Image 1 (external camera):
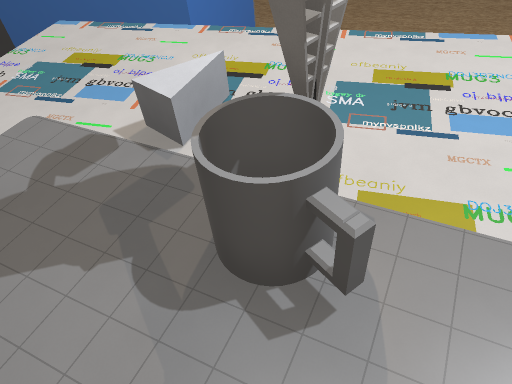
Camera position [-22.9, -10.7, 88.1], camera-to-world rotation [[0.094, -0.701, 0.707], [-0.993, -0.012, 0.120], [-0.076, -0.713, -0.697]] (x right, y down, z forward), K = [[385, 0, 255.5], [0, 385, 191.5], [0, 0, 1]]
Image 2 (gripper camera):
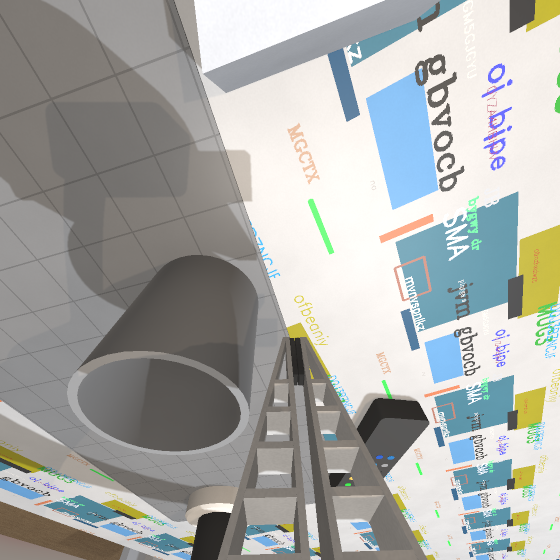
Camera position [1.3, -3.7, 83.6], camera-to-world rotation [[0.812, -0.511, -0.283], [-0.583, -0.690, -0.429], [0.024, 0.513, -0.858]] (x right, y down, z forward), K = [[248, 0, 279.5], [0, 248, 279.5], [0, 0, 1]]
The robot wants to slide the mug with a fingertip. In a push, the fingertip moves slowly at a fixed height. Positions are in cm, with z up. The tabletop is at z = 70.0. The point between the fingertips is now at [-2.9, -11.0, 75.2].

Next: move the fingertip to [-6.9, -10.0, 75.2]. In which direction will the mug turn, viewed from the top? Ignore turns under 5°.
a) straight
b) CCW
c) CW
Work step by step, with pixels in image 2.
The push goes from [294, 342] to [215, 365].
In image 2, it goes mostly left.
The center of mass is at [191, 344]. Projected to the push's height, it's at [180, 374].
The push's line passes through the center of mass.
Pushing left, through the center of mass, slides it with almost no turn.
Answer: a

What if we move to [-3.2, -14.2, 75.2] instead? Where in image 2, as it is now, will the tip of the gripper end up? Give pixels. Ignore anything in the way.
[323, 380]

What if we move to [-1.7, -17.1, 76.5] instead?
[381, 418]

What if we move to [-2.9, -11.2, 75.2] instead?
[295, 343]

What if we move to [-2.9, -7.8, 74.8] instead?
[251, 290]

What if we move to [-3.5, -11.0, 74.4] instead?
[283, 334]

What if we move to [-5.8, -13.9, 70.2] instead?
[277, 332]

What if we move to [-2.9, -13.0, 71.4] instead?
[306, 315]

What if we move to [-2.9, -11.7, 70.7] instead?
[294, 296]
